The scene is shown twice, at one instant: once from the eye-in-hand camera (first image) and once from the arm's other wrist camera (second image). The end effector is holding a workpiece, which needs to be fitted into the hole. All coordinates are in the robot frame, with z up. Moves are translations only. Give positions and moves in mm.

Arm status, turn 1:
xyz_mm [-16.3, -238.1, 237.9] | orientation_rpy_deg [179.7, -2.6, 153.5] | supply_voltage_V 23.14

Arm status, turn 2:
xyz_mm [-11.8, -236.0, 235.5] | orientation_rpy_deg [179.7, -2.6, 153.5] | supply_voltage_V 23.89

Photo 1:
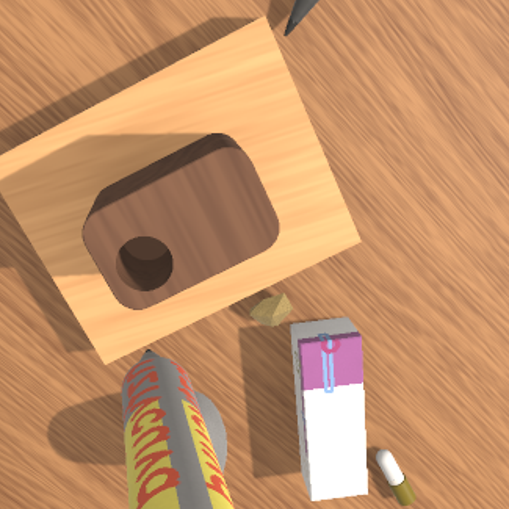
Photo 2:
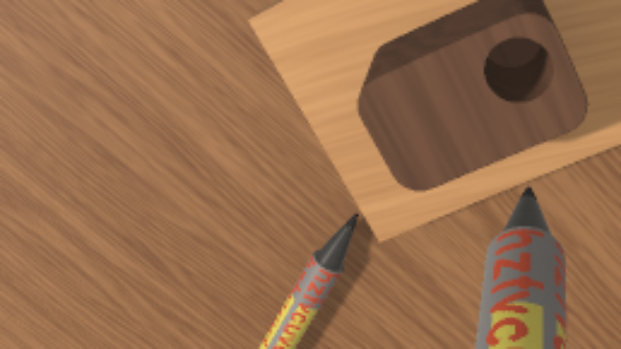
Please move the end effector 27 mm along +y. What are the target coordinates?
[-11.8, -209.0, 235.5]
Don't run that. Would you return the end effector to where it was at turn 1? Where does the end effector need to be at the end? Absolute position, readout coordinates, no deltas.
[-16.3, -238.1, 237.9]
